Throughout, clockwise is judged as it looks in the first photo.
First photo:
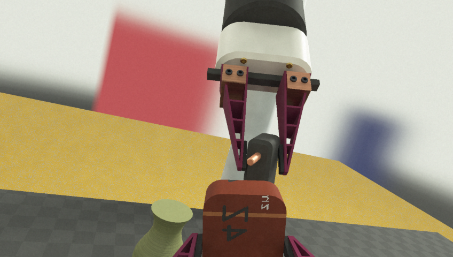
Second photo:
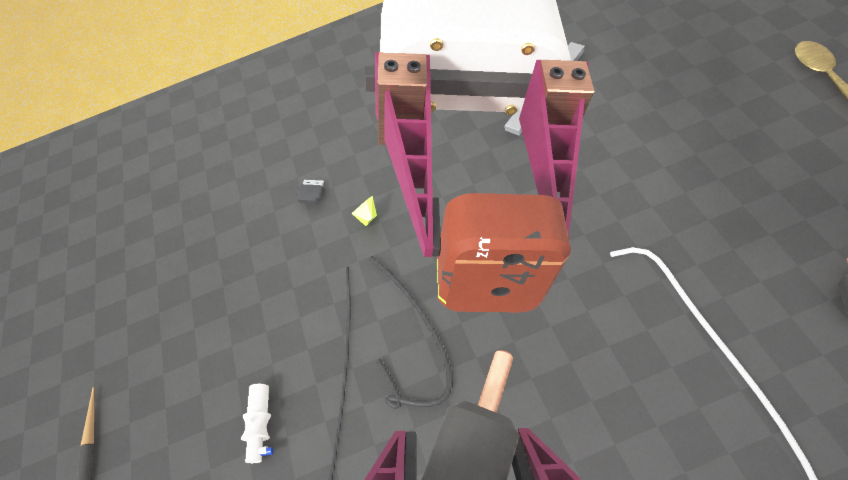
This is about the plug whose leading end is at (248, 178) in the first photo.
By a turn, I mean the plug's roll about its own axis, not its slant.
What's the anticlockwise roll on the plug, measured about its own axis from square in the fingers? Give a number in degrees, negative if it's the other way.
0
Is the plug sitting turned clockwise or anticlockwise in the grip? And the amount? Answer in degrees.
0°
